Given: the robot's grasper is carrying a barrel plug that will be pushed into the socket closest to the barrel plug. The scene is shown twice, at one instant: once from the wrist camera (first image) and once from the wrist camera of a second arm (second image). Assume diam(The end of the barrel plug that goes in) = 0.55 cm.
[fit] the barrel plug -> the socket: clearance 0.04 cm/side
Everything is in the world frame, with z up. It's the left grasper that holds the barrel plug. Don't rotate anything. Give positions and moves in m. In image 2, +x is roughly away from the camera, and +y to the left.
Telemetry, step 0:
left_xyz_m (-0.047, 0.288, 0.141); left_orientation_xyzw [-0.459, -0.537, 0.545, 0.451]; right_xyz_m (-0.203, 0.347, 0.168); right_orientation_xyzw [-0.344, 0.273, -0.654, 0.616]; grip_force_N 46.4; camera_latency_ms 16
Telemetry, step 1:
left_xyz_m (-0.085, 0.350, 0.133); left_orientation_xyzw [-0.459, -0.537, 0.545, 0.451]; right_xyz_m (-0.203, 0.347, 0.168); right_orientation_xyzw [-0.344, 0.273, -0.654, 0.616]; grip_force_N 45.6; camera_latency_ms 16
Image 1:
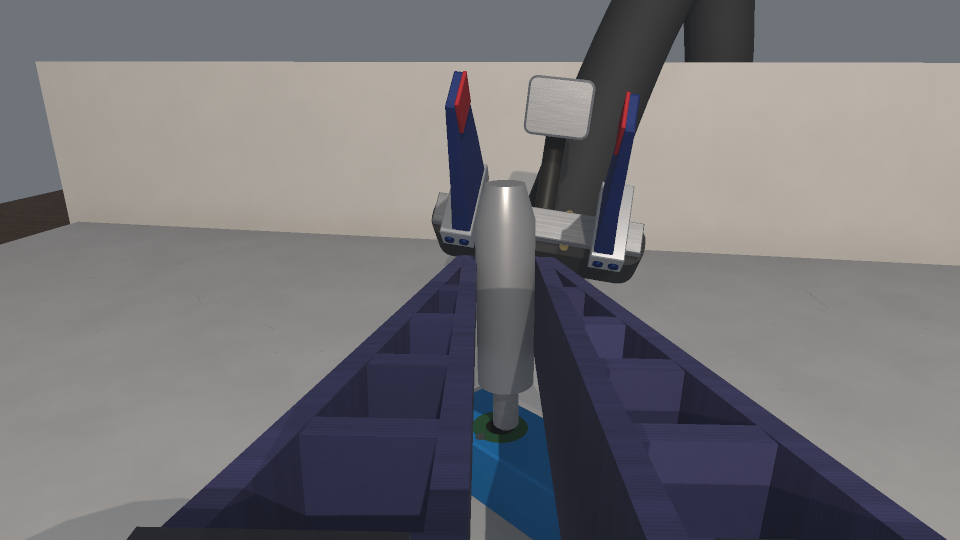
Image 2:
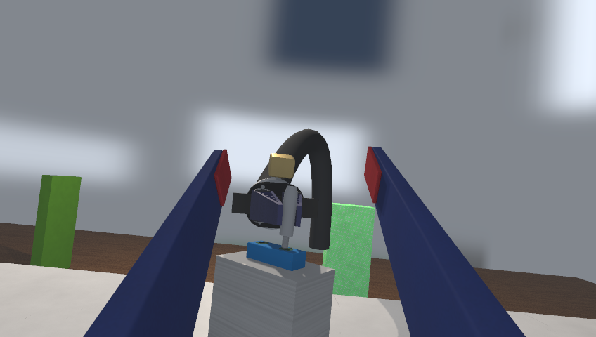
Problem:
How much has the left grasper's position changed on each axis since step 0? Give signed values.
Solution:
(-0.038, 0.062, -0.008)

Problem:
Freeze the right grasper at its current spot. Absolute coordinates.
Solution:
(-0.203, 0.347, 0.168)
